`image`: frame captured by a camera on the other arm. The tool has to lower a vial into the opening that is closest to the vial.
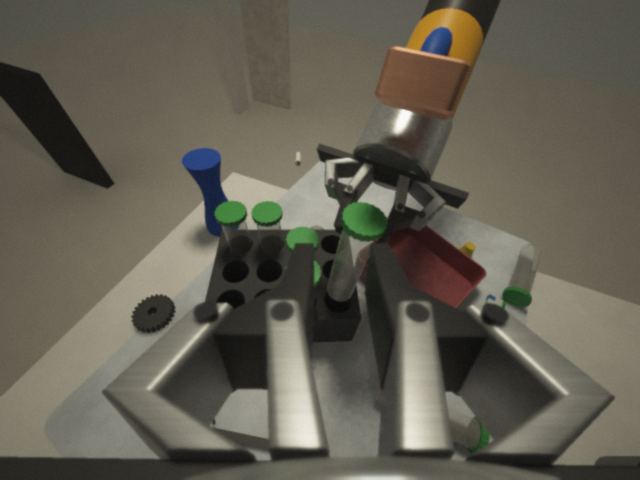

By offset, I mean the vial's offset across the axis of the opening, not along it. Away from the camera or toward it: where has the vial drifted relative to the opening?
Toward it

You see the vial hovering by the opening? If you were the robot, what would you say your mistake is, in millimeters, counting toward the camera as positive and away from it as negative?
+1.7 mm

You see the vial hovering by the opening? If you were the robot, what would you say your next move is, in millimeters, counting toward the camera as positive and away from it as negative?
-1.7 mm

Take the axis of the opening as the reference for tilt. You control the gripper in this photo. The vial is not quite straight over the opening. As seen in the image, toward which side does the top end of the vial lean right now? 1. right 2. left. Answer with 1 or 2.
1
